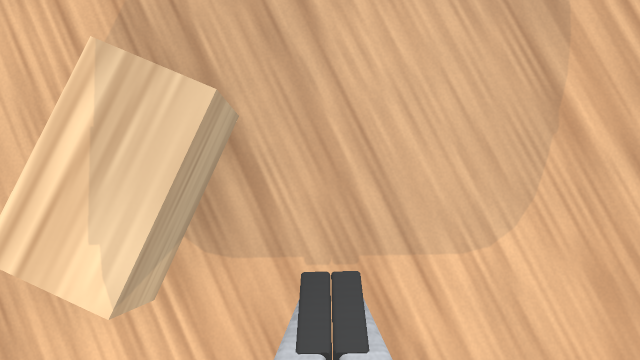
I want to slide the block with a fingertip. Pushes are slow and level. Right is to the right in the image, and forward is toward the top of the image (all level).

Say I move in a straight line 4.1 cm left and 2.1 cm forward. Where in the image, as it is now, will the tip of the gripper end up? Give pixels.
(159, 191)

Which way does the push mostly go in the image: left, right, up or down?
left

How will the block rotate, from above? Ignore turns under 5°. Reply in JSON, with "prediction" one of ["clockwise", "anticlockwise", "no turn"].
{"prediction": "no turn"}

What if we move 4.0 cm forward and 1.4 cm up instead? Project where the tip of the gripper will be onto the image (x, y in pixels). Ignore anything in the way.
(330, 98)
